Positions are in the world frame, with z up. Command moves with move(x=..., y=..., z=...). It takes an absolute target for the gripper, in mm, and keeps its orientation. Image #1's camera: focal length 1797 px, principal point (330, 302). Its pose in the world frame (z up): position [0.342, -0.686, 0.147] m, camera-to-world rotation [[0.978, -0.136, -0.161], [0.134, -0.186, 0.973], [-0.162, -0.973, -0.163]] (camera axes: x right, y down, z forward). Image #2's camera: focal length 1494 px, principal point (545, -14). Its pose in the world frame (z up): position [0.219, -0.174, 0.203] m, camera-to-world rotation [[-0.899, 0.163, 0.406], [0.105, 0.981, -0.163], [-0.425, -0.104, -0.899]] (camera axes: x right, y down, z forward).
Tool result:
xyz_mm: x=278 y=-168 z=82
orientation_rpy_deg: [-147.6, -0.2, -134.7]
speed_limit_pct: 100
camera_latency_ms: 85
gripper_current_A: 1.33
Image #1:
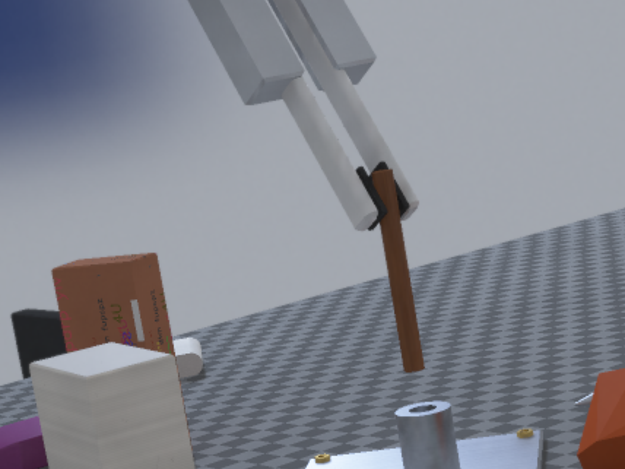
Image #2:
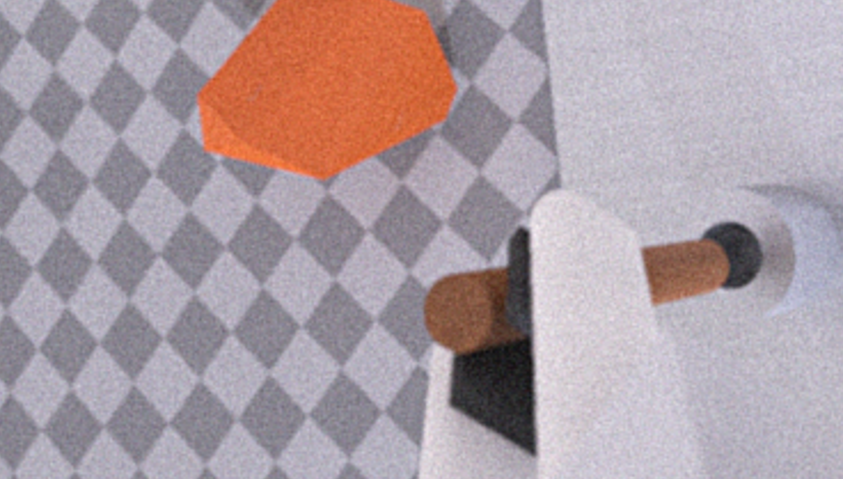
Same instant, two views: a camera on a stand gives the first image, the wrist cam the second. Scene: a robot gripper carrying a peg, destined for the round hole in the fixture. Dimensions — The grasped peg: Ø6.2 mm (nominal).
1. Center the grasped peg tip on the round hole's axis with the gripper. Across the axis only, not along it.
move(x=279, y=-169, z=82)

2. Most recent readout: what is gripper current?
1.33 A
